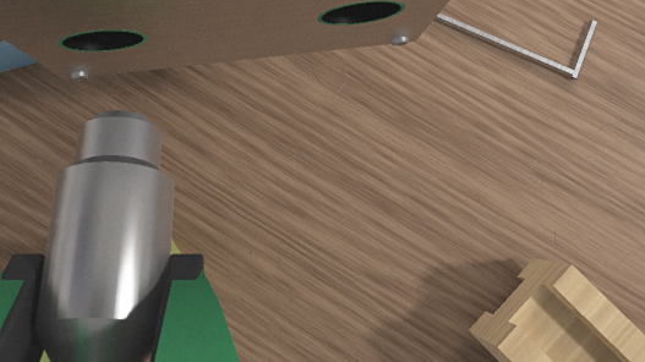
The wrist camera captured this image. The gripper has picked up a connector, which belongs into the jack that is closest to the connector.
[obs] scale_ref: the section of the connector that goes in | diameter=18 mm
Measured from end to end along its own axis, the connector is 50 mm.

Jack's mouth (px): (103, 41)
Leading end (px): (121, 122)
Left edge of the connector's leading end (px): (93, 120)
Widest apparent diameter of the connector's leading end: 57 px
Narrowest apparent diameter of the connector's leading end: 23 px
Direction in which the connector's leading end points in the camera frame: [0.00, -0.86, 0.51]
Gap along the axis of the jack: 19.8 mm
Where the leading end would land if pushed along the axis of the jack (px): (116, 35)
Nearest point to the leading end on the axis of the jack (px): (108, 126)
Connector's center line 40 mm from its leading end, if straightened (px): (134, 312)
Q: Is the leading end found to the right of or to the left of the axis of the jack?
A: Right
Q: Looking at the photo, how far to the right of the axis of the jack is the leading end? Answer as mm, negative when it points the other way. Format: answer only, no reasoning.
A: 3.1
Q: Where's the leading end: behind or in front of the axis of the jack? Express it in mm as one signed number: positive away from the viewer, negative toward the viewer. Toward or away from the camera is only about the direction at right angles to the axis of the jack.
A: -4.3
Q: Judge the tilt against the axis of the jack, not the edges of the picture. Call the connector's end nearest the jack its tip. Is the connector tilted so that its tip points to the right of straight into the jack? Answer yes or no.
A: yes
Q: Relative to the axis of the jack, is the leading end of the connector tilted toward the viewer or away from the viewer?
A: Away
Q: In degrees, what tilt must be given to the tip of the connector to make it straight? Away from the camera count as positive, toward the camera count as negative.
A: -16°
